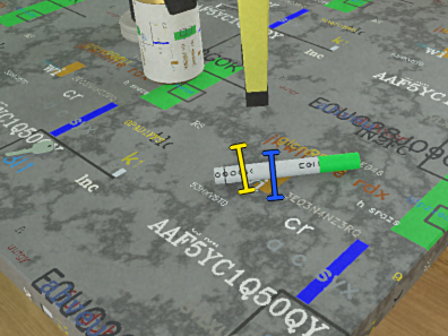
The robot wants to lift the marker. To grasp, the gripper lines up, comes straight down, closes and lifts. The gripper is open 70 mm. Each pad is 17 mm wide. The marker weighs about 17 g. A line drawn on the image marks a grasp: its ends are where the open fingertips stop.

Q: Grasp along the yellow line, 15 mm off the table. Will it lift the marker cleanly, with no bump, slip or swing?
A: No
